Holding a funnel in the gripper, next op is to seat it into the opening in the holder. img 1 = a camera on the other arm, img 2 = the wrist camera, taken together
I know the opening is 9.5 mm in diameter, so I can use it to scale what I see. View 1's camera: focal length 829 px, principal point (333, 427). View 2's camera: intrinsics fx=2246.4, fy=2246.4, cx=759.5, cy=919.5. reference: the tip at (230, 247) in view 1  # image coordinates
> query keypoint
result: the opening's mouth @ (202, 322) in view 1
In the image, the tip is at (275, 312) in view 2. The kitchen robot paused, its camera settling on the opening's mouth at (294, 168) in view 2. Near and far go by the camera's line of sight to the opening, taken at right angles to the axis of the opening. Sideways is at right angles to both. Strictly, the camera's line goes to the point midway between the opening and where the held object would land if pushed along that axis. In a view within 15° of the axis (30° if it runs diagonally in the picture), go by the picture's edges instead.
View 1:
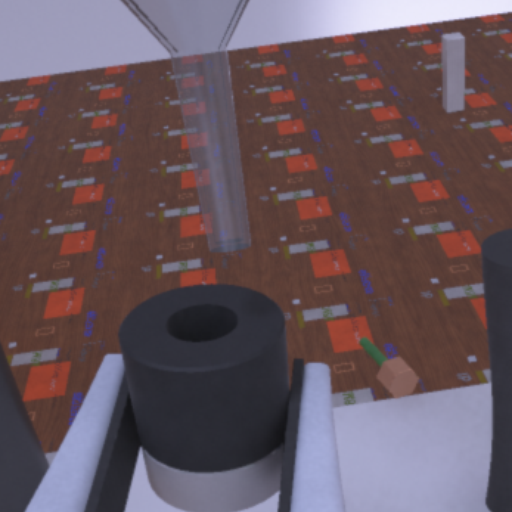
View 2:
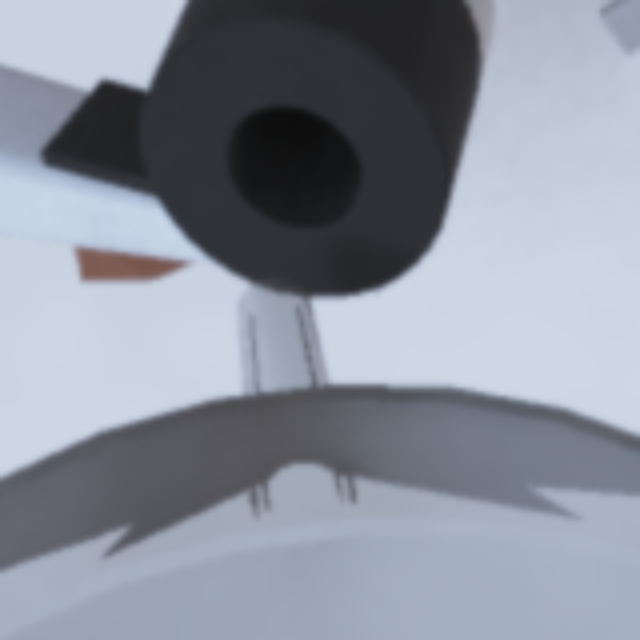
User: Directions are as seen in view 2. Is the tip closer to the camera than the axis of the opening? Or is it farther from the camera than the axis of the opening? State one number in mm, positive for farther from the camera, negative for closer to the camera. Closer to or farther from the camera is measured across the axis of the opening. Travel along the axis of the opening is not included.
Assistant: 4.3

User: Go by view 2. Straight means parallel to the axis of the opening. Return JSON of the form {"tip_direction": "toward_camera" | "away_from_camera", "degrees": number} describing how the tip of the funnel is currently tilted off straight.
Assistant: {"tip_direction": "away_from_camera", "degrees": 11}

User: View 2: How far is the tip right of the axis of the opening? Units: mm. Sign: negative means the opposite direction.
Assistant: 1.8

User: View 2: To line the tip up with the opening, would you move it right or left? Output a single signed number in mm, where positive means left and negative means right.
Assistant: 1.8

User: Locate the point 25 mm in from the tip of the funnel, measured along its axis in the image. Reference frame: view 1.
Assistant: (194, 24)

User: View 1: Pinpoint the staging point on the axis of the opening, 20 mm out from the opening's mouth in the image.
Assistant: (182, 174)

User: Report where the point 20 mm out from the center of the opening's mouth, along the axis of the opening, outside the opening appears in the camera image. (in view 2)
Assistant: (236, 337)

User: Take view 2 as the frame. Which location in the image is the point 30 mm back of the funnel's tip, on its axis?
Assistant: (314, 568)

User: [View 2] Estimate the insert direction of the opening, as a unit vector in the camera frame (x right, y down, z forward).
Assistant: [0.05, -0.76, 0.65]

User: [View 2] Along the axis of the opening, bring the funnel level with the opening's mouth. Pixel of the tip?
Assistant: (303, 227)

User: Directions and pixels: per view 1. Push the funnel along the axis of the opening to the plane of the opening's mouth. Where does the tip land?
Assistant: (238, 320)
